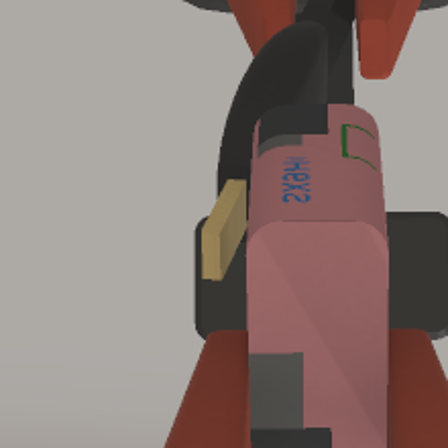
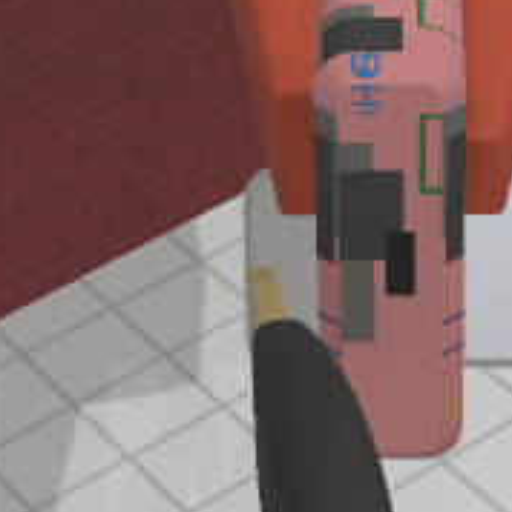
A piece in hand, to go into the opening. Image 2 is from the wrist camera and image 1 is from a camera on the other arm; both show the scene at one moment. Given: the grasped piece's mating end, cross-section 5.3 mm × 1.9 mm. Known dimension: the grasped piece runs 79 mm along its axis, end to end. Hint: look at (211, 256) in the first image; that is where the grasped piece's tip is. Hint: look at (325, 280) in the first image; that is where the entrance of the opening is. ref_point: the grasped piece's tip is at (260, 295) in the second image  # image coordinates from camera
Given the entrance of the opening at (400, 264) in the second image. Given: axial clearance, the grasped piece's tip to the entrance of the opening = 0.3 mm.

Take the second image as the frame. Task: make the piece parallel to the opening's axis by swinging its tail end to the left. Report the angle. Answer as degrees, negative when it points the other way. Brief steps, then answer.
Leading end at (260, 295)
20 mm back along its center line: (298, 428)
If it were straight, that would be at (247, 433)
The difference has a component of 50.6 px to the right
At about 13.78 px/mm, that's 50.6 / 13.78 = 3.7 mm
Its tail end leans asin(3.7 / 20) = 11° that way, so its leading end points to the left
=> +11

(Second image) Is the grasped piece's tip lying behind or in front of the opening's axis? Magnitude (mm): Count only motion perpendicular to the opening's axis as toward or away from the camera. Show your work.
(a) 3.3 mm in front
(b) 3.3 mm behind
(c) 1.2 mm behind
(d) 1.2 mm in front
Leading end at (260, 295), opening at (400, 264)
Gap along the axis ≈ 0.3 mm
Pushed straight in, it lands at (260, 293)
Its miss has a component of 35.6 px away from the viewer
Scale that way ≈ 10.94 px/mm
Offset = 35.6 / 10.94 = 3.3 mm
=> b

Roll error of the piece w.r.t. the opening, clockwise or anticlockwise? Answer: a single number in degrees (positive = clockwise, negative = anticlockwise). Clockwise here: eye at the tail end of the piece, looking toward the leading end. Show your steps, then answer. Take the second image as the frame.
Across its leading end, its midline runs from (248, 296) to (271, 294)
Matched to the opening, that would run from (248, 296) to (271, 294)
So it's rolled about 0°
=> 0

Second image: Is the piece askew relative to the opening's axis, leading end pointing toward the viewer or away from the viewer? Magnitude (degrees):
Away, 1 degree
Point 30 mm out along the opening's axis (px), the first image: (323, 147)
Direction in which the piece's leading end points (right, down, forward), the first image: [-0.18, 0.41, -0.89]
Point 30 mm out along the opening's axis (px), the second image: (400, 478)
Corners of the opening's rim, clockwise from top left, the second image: (386, 233), (413, 233), (414, 294), (387, 294)
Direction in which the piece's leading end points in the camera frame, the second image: [-0.17, -0.51, 0.84]
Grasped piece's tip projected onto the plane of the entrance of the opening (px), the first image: (210, 258)

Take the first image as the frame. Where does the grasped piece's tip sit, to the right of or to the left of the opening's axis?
Left
